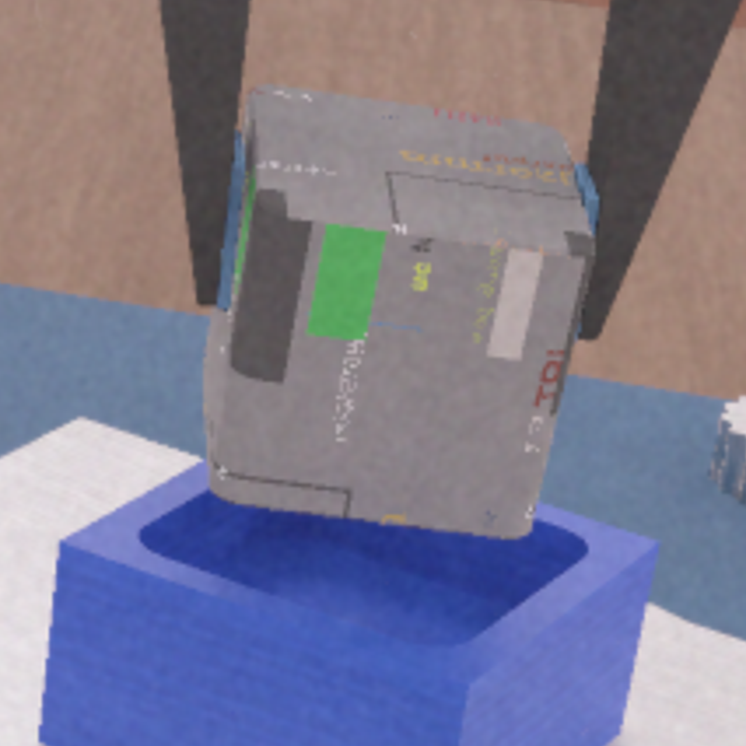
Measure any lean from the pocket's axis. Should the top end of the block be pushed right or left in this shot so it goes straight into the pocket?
Left.
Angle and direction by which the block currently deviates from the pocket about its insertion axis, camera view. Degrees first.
32° counterclockwise
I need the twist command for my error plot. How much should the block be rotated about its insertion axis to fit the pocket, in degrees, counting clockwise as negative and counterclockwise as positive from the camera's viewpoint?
-32°
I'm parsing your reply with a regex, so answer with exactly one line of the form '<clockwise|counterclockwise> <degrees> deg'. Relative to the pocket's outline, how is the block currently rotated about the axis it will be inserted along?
counterclockwise 32 deg
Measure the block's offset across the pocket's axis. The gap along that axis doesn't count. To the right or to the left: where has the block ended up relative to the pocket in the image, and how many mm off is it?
To the left, 2.8 mm
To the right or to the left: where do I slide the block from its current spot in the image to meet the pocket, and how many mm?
To the right, 2.8 mm
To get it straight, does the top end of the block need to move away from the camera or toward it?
Away
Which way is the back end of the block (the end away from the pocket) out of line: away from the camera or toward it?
Toward it
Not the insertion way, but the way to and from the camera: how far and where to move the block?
3.4 mm closer to the camera
